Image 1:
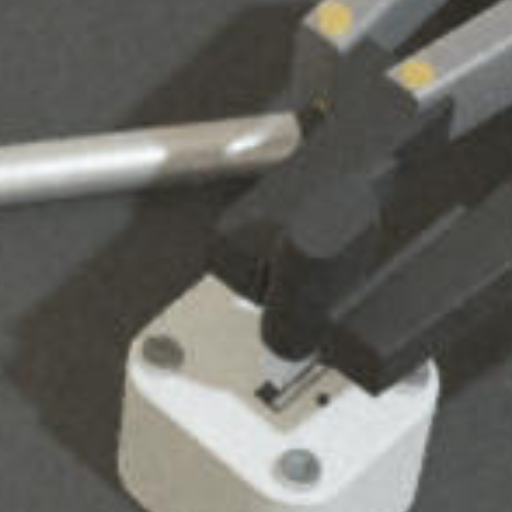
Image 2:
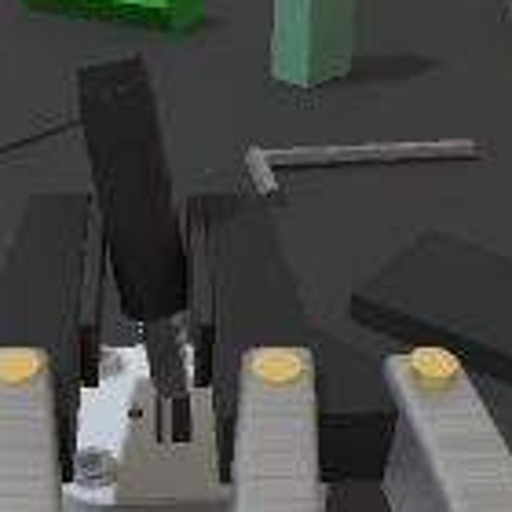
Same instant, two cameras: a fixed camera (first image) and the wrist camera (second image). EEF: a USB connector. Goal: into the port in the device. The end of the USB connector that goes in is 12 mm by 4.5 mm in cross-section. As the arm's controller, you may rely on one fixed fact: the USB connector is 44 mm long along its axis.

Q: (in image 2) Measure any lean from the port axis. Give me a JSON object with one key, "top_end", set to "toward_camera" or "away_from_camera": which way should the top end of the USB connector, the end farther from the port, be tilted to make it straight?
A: {"top_end": "toward_camera"}
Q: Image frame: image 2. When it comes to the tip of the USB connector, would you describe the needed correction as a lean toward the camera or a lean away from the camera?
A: Away
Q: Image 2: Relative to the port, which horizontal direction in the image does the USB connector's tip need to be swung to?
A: Left
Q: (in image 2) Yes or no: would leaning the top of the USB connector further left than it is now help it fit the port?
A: no
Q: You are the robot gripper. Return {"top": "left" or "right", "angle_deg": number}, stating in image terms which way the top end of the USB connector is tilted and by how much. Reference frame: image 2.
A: {"top": "left", "angle_deg": 8}
